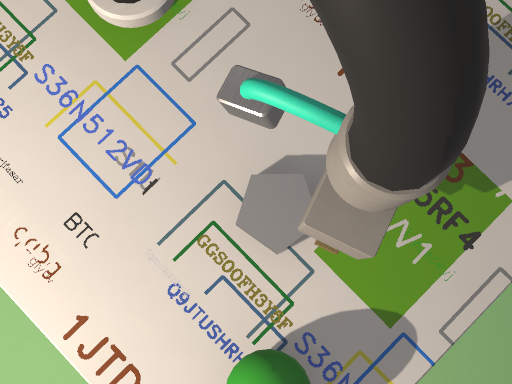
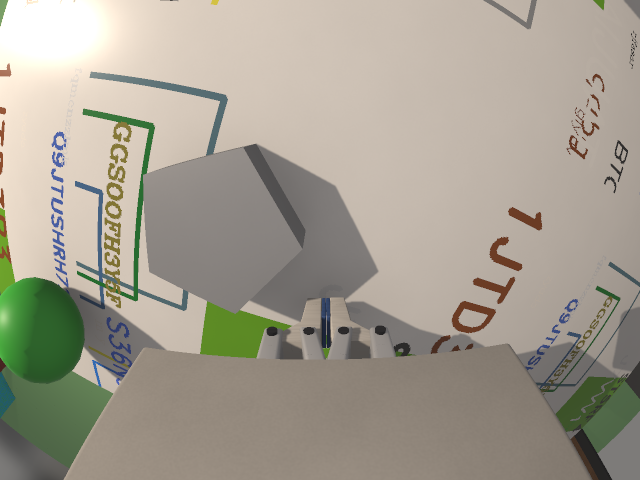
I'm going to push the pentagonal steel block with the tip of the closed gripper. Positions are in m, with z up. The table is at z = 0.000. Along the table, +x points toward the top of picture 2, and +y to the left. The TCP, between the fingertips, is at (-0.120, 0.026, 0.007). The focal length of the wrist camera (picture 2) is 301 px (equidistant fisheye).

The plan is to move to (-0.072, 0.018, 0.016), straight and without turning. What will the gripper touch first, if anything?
Nothing

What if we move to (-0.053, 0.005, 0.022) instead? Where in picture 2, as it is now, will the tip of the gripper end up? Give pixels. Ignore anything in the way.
(384, 189)

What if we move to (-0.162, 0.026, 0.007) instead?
(325, 370)

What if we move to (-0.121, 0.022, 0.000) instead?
(333, 308)

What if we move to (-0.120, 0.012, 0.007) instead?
(354, 313)

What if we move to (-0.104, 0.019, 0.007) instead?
(341, 286)

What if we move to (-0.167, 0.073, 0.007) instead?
(247, 373)
